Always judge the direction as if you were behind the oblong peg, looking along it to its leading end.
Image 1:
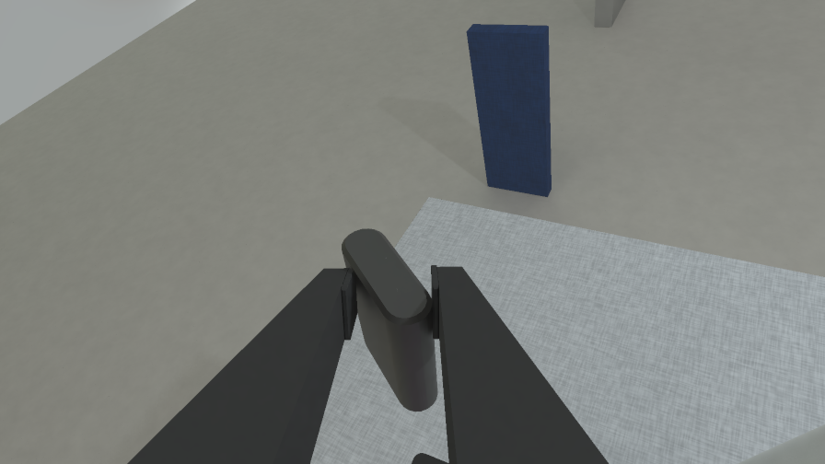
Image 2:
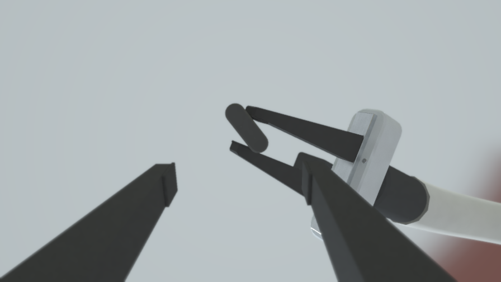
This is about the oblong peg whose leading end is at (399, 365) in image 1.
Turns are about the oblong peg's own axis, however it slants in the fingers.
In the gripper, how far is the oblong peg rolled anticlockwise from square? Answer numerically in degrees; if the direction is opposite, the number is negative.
30

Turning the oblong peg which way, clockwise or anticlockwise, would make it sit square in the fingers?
clockwise
